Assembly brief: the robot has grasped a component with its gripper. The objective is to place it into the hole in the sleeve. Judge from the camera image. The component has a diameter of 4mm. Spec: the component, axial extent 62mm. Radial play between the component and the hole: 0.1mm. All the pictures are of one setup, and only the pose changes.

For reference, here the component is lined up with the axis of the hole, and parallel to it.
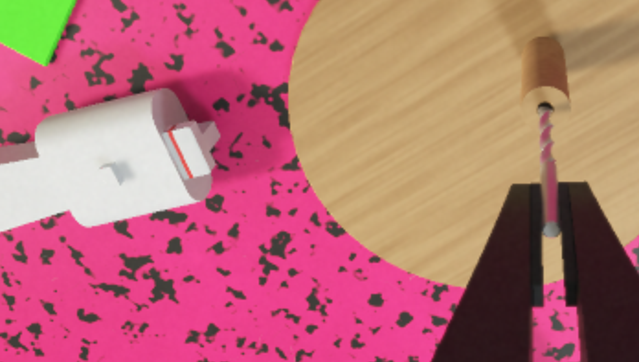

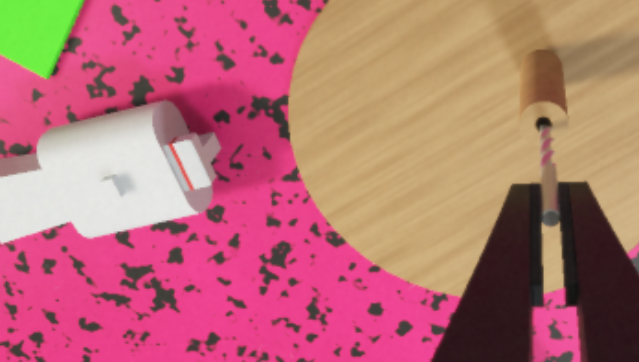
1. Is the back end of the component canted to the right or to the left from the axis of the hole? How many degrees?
0°

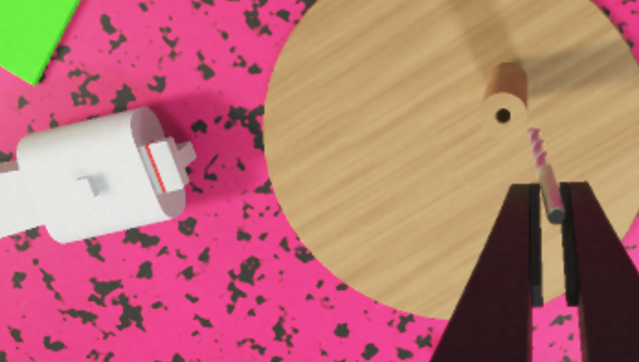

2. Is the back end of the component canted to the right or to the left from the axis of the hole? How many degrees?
4° right

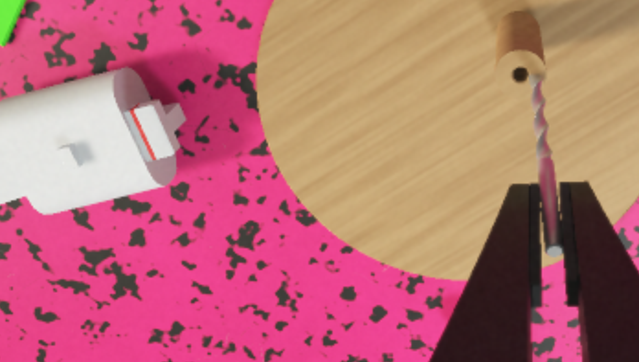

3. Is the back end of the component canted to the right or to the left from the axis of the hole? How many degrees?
0°

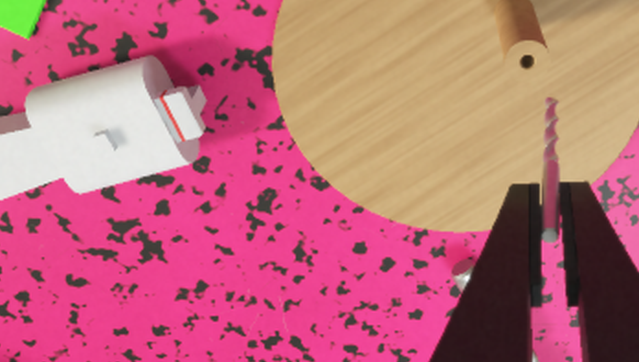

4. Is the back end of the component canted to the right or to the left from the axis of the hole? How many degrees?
8° left

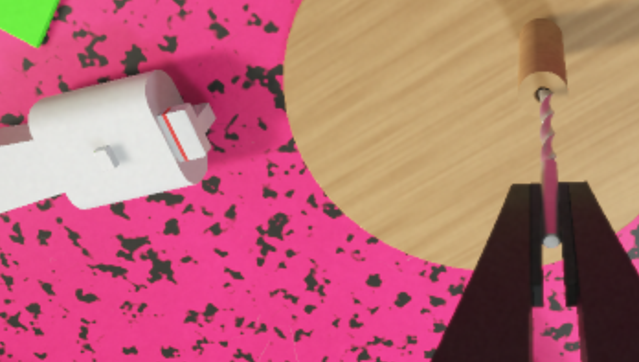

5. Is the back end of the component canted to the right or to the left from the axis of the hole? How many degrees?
0°

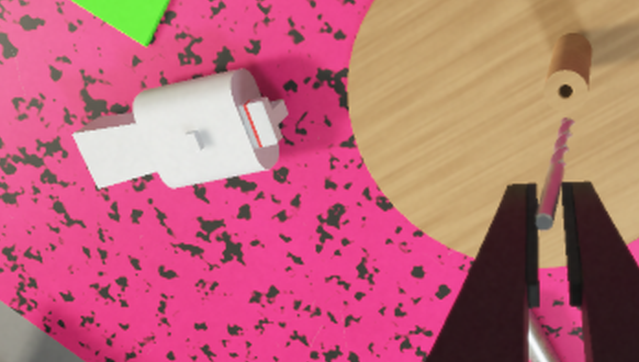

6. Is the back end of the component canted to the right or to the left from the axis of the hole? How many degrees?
2° left

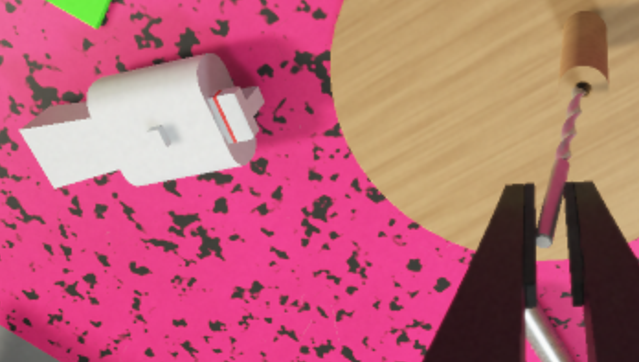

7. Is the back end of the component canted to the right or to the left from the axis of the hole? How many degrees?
6° left
